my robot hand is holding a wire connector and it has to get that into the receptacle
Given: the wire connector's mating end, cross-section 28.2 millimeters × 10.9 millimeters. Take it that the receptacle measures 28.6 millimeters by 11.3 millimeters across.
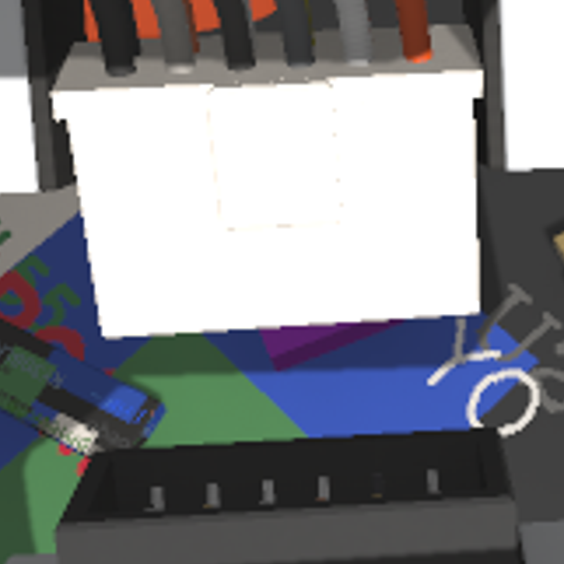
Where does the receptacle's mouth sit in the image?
[292, 472]
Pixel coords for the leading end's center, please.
[294, 295]
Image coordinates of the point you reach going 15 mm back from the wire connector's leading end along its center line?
[277, 114]
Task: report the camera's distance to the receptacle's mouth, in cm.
11.6 cm
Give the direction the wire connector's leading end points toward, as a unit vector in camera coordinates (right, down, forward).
[0.01, 0.88, 0.47]
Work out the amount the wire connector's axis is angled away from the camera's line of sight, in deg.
64°
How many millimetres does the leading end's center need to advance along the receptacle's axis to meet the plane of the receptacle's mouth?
11.3 mm
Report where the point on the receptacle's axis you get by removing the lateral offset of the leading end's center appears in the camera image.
[281, 327]
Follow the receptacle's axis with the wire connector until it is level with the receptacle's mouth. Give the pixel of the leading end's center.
[304, 430]
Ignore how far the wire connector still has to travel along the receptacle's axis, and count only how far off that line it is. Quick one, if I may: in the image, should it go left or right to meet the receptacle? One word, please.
left
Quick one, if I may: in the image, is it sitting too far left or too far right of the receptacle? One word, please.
right
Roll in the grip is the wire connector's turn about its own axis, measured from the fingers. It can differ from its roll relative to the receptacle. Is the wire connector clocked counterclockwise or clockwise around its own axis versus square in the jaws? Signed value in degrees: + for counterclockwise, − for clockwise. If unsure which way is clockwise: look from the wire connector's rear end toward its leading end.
0
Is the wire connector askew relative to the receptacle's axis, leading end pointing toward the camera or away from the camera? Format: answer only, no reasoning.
away
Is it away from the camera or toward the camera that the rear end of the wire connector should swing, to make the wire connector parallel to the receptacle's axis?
away
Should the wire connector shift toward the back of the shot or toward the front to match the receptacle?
Toward the front
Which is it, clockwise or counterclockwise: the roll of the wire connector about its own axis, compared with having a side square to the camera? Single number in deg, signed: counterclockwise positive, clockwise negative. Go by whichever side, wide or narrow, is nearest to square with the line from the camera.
-3
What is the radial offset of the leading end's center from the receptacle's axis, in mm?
8.9 mm
